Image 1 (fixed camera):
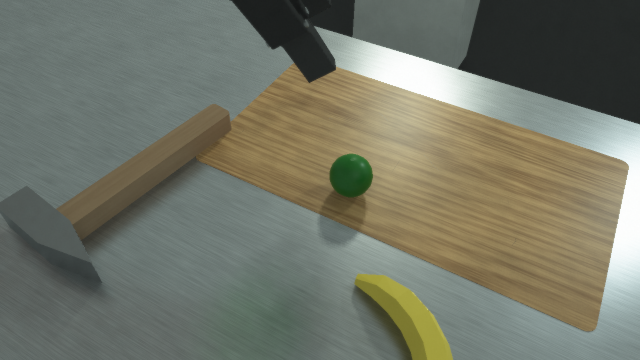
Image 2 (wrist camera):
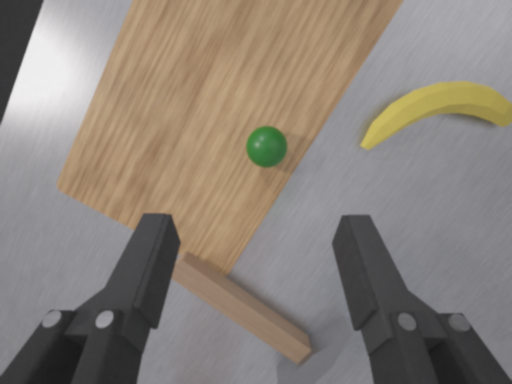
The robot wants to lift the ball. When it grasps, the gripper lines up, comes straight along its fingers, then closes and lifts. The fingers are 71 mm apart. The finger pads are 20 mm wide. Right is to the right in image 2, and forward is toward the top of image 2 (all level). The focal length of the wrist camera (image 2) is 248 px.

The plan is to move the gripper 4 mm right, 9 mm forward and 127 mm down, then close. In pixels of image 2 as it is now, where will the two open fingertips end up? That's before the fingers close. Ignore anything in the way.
[222, 168] and [298, 168]

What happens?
It slips out as the fingers close.
